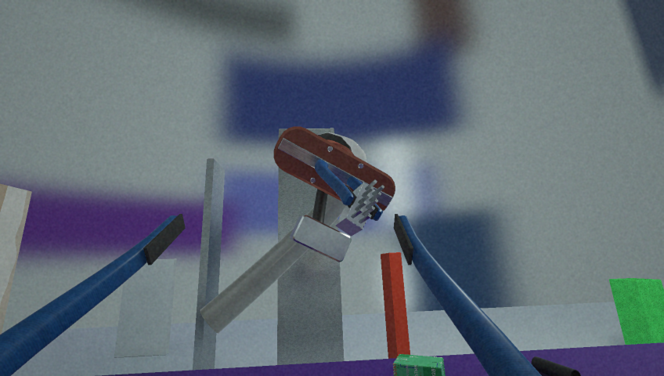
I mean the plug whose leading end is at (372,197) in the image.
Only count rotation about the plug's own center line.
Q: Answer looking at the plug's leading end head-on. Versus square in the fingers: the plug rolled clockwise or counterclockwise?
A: clockwise
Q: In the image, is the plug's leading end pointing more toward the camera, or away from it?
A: toward
